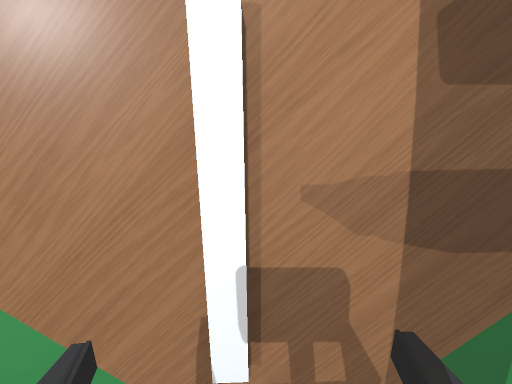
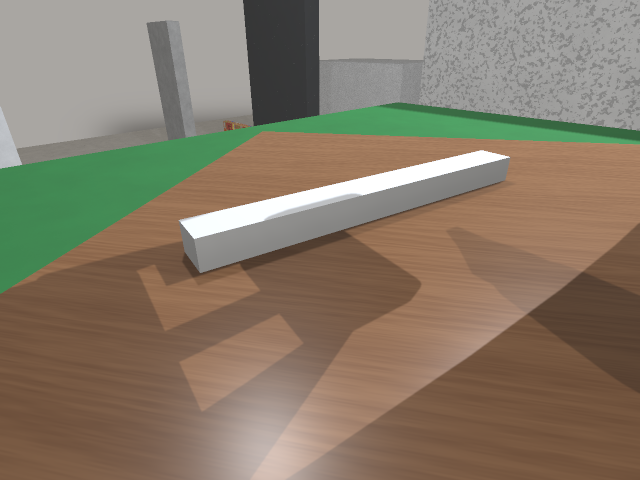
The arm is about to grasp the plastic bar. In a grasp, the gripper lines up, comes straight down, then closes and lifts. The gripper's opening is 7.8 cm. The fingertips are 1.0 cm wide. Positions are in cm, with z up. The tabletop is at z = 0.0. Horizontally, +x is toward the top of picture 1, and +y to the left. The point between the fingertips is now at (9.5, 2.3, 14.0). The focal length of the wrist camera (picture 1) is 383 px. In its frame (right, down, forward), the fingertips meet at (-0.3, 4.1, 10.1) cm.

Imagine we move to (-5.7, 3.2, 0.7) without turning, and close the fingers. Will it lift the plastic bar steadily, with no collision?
Yes

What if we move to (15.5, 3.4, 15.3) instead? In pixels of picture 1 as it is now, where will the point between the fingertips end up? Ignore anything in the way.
(181, 138)

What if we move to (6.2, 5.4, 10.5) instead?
(164, 345)
